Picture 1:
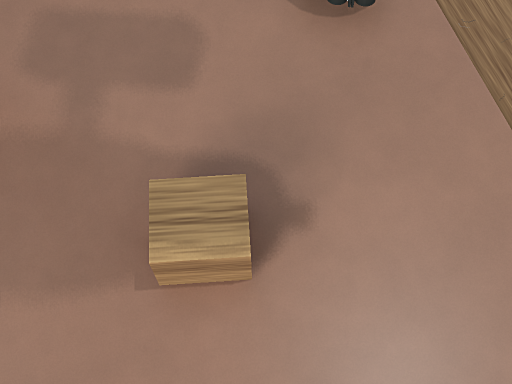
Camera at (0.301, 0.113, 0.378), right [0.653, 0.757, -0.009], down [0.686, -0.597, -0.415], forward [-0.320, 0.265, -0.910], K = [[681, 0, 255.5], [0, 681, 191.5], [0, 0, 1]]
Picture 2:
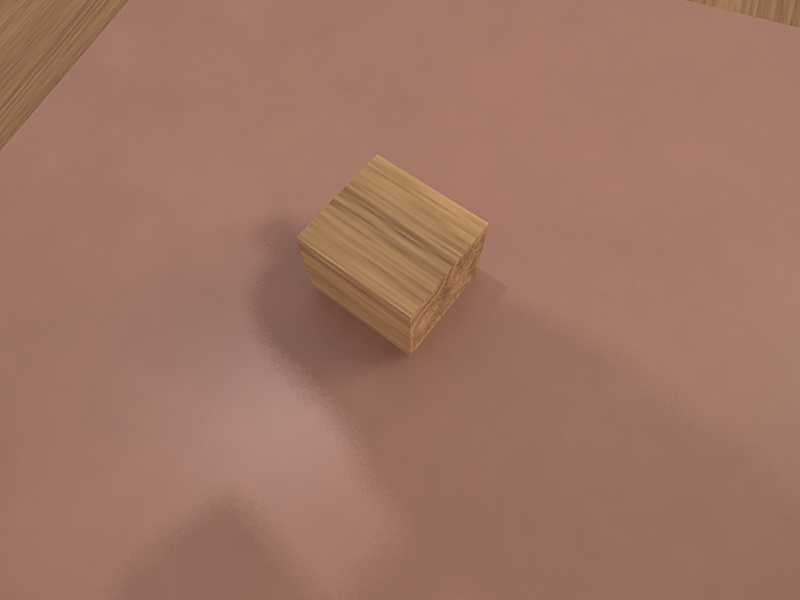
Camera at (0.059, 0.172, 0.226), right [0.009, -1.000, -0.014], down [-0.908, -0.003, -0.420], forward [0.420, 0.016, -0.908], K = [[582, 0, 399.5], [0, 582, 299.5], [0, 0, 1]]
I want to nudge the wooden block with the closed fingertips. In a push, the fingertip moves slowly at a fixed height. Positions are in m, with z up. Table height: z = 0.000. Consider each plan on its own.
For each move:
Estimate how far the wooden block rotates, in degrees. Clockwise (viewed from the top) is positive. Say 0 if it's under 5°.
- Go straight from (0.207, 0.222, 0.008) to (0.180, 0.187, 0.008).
0
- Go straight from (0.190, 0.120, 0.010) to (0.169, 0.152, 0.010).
19
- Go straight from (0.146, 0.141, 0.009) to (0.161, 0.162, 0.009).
0
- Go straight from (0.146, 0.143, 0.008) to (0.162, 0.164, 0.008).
0
